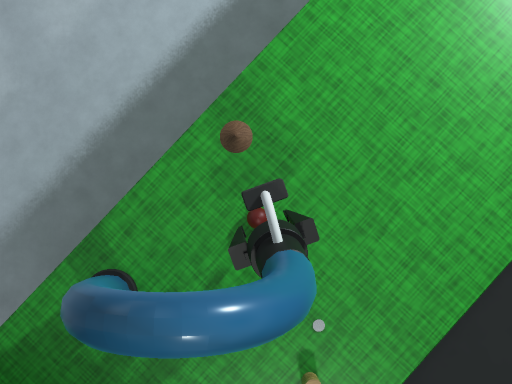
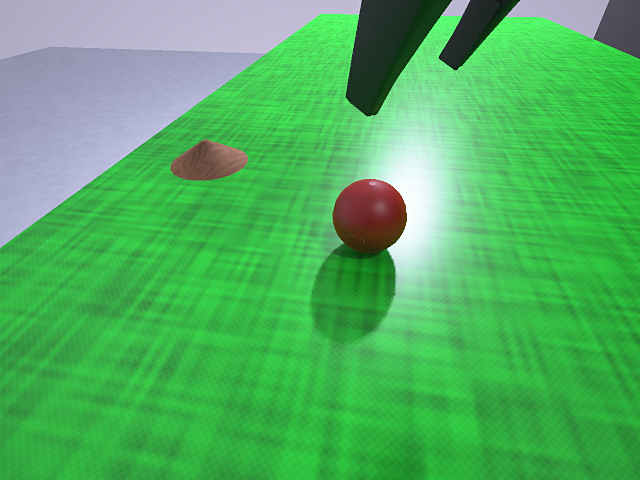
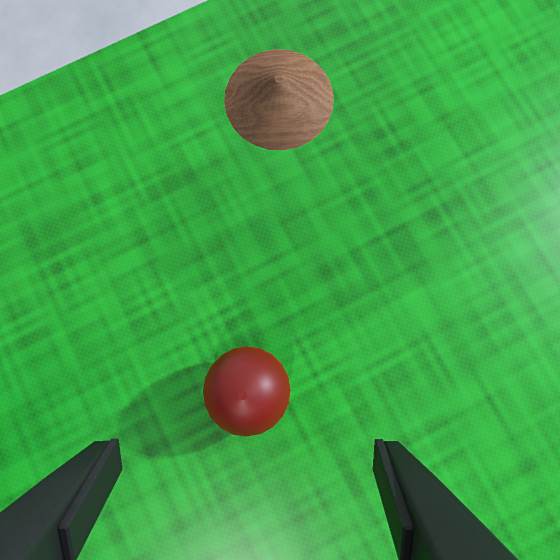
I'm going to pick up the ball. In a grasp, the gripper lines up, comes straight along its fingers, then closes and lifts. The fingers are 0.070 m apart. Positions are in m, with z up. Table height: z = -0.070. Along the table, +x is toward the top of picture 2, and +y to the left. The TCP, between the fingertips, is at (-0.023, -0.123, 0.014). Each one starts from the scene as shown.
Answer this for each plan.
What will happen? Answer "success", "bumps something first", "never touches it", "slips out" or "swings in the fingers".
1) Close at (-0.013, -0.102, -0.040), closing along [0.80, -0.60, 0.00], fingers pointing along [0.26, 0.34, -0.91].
slips out
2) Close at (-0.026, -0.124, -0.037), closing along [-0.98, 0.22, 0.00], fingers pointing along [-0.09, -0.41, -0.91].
slips out
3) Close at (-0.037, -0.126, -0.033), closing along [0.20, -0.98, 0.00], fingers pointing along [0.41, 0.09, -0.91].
never touches it
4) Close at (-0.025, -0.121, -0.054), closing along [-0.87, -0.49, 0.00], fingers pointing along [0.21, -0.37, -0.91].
success
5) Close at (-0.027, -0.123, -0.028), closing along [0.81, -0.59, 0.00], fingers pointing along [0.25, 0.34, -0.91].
never touches it
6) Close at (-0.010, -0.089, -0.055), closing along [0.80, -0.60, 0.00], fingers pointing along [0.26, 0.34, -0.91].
slips out
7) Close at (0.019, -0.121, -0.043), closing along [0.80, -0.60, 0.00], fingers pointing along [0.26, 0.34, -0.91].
bumps something first
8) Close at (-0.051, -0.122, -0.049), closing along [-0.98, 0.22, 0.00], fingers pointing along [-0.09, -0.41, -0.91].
bumps something first
